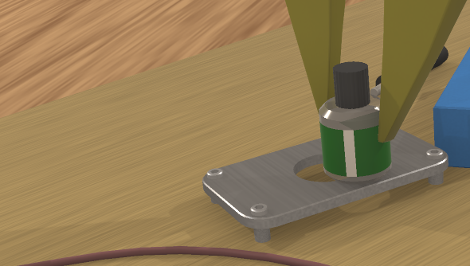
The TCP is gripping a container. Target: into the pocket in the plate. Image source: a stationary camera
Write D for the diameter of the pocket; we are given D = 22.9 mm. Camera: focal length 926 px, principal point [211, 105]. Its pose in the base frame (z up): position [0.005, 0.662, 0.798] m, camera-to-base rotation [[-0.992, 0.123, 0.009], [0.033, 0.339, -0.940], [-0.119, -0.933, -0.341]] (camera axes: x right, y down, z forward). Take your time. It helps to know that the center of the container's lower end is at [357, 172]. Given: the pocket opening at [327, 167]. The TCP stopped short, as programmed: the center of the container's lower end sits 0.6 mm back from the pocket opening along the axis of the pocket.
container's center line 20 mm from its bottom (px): [353, 115]
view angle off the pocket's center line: 66°
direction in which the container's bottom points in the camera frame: [0.12, 0.93, 0.34]
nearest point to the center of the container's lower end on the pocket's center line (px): [327, 165]
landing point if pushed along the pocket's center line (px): [357, 174]
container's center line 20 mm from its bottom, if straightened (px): [353, 115]
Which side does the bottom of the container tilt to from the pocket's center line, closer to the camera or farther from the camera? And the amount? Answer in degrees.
0°
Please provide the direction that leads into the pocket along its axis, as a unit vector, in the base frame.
[0.00, 0.00, -1.00]
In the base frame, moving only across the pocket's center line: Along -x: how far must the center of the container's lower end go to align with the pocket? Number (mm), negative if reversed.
-8.8
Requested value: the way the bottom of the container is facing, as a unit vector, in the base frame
[0.00, 0.00, -1.00]
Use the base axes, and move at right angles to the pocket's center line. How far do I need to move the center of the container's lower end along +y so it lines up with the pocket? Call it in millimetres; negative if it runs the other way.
-8.4
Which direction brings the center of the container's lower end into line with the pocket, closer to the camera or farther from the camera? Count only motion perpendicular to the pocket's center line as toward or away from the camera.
farther
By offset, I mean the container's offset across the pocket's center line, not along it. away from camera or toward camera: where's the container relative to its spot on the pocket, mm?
toward camera, 7.1 mm
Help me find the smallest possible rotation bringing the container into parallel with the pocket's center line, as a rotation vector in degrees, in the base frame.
[0, 0, 0]
